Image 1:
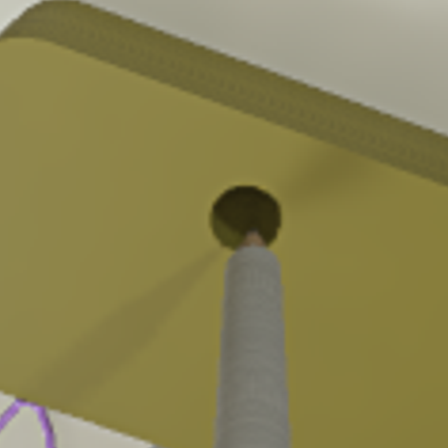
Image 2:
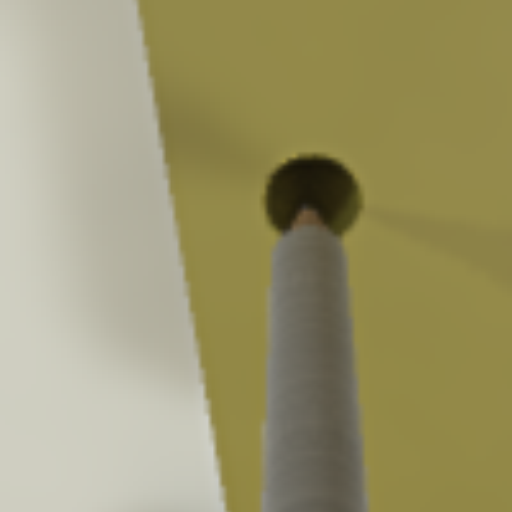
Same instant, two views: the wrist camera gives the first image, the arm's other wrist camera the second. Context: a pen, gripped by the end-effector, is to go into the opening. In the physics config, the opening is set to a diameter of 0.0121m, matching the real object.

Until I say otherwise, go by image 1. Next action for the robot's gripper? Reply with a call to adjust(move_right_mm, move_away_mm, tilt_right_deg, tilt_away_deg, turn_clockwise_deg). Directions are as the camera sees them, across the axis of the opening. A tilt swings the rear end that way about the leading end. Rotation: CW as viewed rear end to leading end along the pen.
adjust(-1.2, 0.0, 0, 0, 0)
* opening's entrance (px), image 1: (245, 220)
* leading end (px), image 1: (253, 230)
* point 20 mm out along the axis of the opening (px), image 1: (245, 267)
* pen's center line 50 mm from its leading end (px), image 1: (252, 384)
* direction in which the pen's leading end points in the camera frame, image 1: [0.00, -0.24, 0.97]
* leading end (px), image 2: (307, 207)
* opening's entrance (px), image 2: (312, 201)
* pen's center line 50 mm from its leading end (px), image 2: (312, 408)
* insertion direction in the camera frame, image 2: [0.00, -0.23, 0.97]
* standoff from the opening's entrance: 4.9 mm
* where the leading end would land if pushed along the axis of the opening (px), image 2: (307, 193)
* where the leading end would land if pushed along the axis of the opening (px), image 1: (253, 219)
